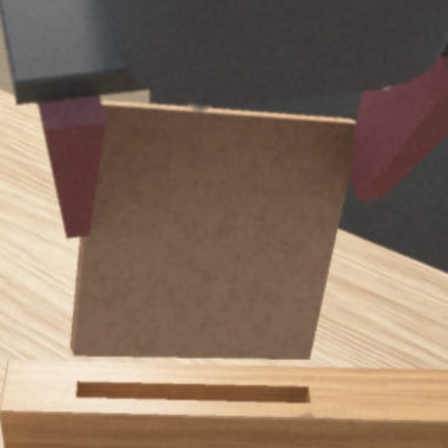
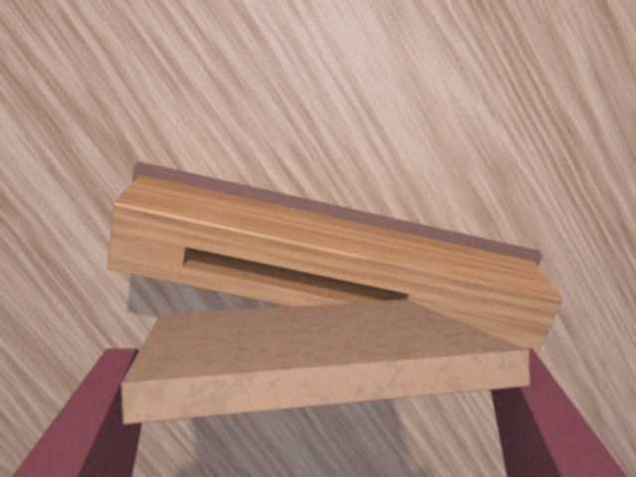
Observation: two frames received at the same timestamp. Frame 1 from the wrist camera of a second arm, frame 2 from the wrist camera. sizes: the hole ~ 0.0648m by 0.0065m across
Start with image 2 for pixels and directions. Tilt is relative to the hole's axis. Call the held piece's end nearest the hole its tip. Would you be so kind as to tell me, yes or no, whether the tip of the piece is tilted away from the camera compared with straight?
Yes
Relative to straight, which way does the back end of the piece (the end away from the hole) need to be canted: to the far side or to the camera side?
Far side
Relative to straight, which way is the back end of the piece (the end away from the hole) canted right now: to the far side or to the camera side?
Camera side
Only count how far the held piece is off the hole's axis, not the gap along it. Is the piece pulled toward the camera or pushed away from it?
pushed
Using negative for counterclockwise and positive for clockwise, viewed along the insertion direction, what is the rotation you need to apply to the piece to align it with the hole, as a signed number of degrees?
+13°
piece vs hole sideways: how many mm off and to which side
1.4 mm, left
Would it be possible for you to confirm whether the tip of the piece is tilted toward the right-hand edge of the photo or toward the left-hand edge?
It is tilted toward the left-hand edge.
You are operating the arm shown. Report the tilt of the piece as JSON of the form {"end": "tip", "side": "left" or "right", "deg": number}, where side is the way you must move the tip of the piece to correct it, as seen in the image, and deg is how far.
{"end": "tip", "side": "right", "deg": 8}
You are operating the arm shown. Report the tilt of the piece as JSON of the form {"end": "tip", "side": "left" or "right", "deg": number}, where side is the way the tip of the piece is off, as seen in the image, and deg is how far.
{"end": "tip", "side": "left", "deg": 8}
